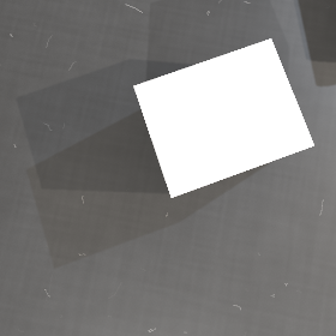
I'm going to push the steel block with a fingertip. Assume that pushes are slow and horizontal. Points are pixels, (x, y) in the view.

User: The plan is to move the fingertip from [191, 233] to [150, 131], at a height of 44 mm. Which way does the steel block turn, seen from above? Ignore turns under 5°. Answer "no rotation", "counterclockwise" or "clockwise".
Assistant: clockwise
